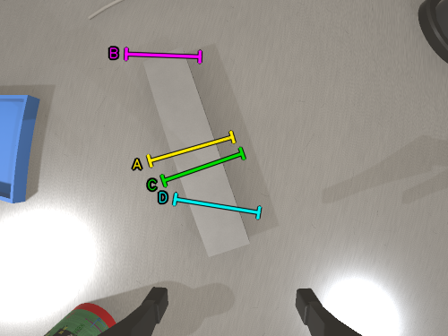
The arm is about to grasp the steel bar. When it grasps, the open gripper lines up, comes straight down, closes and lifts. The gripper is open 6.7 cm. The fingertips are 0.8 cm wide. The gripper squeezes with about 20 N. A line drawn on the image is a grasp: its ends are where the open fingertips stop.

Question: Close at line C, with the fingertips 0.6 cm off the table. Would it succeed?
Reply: Yes.
